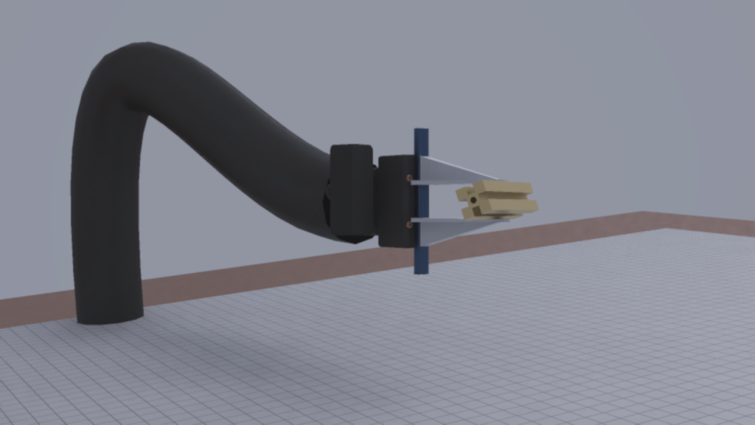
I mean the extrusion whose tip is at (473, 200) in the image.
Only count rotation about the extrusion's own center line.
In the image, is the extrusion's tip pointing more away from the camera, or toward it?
toward

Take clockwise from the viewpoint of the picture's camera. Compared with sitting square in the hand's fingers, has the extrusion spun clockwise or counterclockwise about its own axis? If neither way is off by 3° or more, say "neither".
counterclockwise

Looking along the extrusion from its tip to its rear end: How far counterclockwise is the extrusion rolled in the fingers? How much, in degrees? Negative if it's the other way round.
19.0

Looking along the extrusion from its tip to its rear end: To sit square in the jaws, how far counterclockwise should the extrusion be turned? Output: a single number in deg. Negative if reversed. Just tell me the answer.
-19.0
